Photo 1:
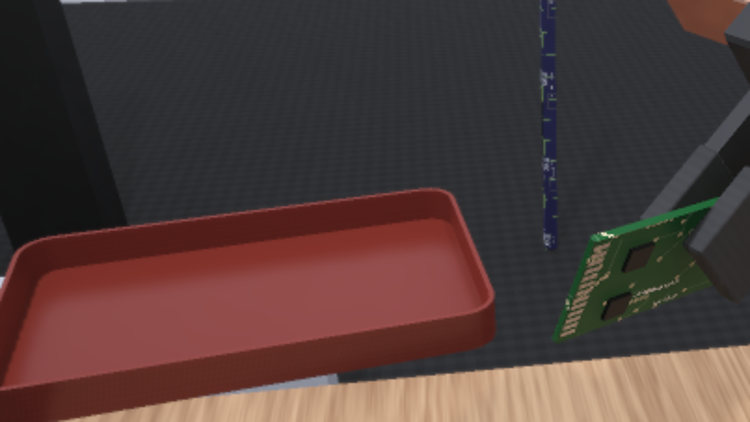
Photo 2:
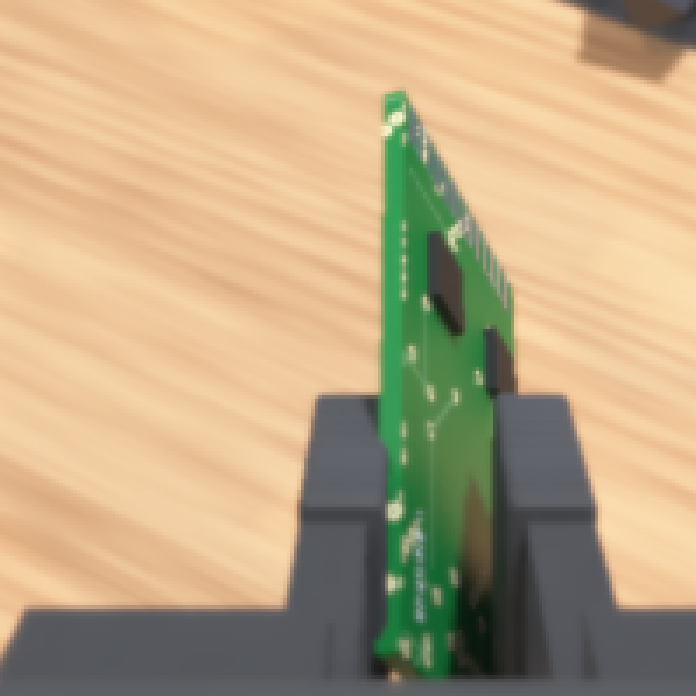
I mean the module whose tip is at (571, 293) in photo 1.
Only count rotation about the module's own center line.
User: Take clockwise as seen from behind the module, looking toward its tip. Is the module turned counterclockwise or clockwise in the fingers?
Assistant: Counterclockwise

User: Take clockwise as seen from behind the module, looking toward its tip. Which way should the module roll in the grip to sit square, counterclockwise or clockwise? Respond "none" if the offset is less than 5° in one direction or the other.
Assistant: Clockwise

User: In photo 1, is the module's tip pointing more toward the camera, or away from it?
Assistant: Toward

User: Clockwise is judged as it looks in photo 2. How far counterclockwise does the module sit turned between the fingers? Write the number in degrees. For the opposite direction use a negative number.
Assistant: 19
